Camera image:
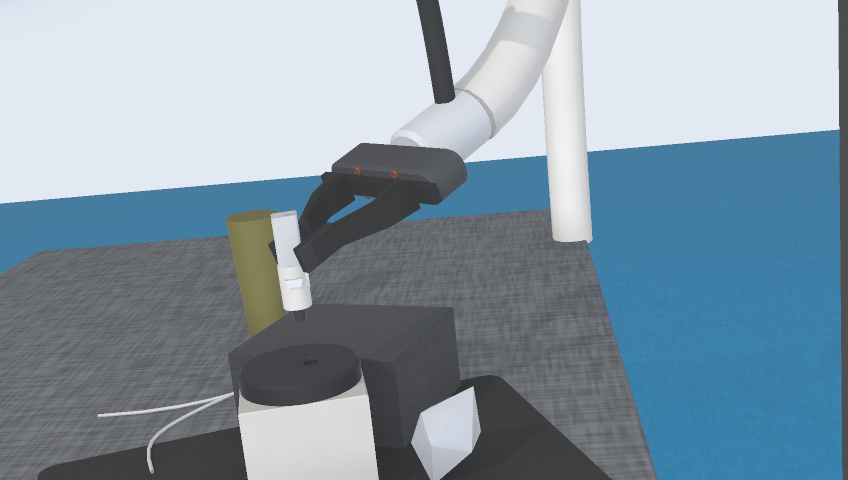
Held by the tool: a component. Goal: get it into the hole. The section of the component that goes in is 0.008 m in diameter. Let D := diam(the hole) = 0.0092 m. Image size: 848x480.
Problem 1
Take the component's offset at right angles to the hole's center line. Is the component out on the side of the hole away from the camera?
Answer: No
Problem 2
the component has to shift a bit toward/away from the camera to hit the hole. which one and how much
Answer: away, 6.8 mm
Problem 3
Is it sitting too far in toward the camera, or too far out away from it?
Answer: Too far in toward the camera
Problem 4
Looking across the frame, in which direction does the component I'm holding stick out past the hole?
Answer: To the left.
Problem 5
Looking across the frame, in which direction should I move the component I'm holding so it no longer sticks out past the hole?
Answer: To the right.
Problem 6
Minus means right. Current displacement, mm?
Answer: 2.6 mm
